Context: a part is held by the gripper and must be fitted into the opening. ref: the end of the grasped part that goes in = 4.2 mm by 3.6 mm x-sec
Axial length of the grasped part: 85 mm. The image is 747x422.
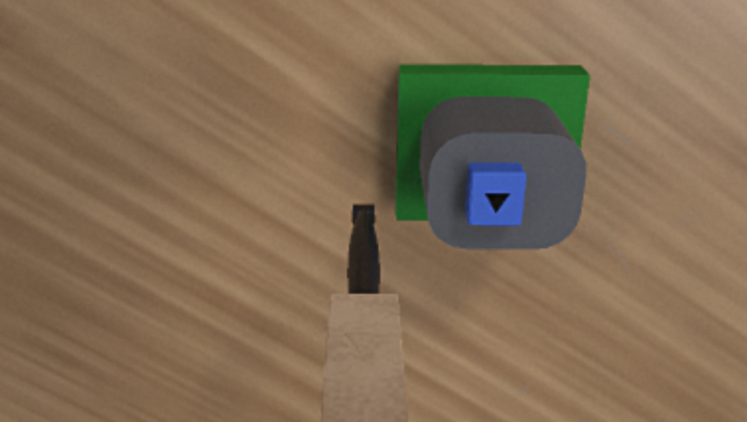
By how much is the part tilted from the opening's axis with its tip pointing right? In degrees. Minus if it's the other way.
-0.6

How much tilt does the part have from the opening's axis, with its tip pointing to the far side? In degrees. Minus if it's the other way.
2.2

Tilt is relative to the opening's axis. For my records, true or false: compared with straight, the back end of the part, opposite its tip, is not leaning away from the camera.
True

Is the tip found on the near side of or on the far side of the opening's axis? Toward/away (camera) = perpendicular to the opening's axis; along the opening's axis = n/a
near side

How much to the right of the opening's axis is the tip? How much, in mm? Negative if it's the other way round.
-25
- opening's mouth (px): (496, 200)
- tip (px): (363, 210)
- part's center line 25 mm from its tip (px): (363, 273)
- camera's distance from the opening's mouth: 15.4 cm
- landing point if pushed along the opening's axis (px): (363, 199)
